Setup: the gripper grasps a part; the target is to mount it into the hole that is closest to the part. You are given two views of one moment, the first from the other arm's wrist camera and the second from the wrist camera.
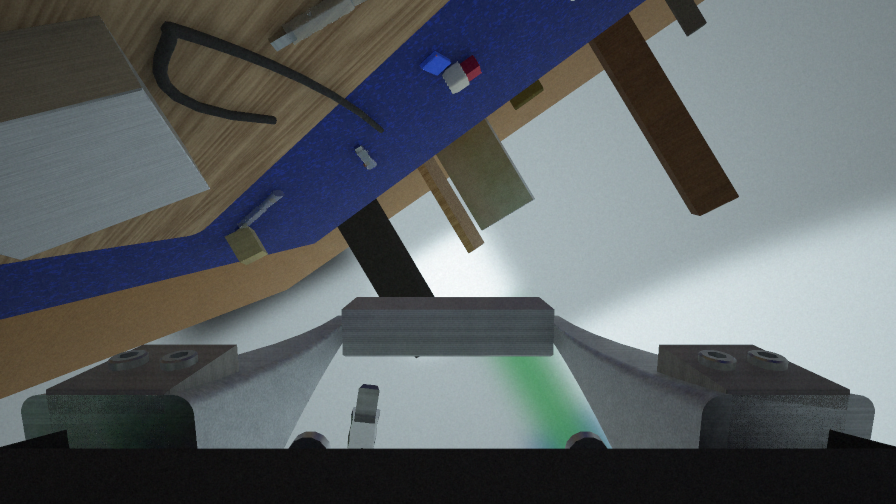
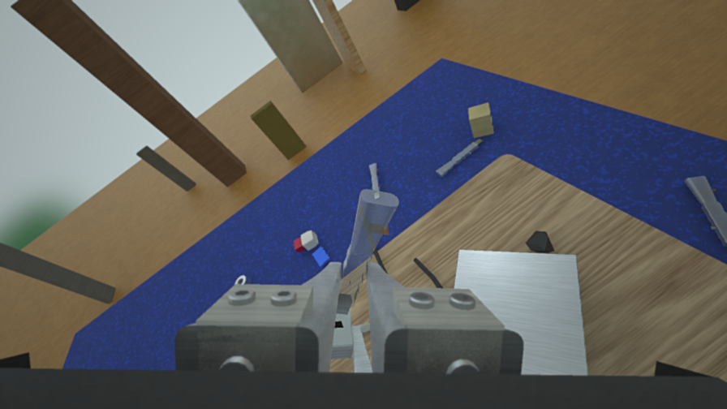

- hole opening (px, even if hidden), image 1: [374, 345]
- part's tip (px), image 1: [369, 386]
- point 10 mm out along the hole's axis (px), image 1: [375, 372]
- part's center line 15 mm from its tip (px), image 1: [364, 425]
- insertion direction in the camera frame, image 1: [0.00, -1.00, -0.08]
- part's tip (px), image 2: [340, 310]
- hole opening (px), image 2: [336, 324]
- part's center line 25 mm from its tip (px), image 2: [350, 282]
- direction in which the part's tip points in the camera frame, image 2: [-0.23, 0.74, 0.63]
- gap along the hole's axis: 15 mm
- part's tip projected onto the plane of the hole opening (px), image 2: [339, 325]
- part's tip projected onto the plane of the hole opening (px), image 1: [369, 345]
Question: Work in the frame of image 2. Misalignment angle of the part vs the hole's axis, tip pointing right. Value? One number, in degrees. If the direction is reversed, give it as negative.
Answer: -9
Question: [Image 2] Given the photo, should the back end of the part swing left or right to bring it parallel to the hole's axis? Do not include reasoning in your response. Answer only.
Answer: left
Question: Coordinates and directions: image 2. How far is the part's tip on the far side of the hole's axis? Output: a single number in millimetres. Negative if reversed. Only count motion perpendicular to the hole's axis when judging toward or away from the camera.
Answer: 0
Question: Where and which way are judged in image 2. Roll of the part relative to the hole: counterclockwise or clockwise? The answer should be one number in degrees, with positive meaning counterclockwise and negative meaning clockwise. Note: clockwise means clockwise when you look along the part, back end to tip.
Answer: -5
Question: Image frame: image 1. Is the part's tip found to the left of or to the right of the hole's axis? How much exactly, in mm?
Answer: 2 mm left
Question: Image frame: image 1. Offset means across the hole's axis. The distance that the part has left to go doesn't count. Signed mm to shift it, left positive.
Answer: -2 mm
